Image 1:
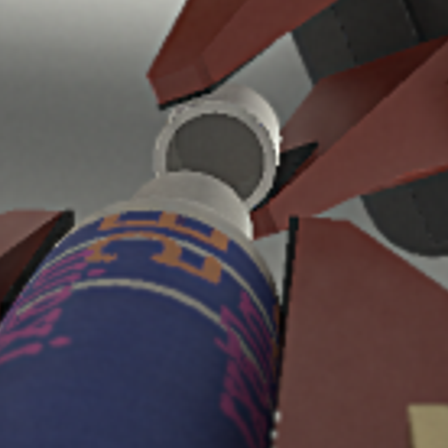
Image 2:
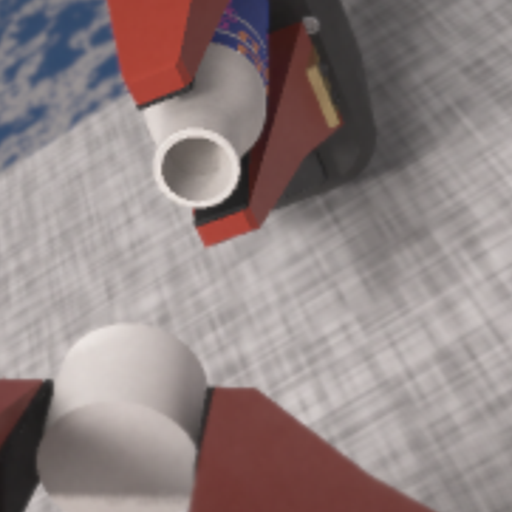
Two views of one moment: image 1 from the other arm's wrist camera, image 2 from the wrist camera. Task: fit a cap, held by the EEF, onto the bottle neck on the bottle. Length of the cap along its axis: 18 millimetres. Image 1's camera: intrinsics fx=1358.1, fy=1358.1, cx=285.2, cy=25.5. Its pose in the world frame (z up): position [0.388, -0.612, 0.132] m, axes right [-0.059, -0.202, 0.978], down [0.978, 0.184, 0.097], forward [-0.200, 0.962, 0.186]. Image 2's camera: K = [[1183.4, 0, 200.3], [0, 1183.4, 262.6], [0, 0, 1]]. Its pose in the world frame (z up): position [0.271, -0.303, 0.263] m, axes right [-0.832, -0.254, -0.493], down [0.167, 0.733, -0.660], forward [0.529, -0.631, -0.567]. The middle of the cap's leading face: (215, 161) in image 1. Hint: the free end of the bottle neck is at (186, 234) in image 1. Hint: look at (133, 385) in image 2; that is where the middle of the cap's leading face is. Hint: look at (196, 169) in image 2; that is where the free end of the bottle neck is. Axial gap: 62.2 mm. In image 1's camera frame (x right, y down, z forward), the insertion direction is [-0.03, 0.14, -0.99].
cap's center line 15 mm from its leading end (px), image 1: (221, 141)
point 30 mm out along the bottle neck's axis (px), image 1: (208, 172)
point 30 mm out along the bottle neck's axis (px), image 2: (185, 248)
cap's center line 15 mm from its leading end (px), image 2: (121, 454)
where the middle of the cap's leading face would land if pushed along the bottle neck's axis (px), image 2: (168, 188)
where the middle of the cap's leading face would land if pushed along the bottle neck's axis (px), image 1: (172, 285)
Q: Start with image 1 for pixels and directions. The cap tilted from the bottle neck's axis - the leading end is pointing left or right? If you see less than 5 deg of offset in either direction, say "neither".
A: neither
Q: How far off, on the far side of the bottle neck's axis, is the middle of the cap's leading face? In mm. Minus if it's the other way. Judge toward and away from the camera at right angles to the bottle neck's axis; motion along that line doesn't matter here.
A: 6.4
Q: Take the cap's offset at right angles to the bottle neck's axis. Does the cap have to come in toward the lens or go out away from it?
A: in
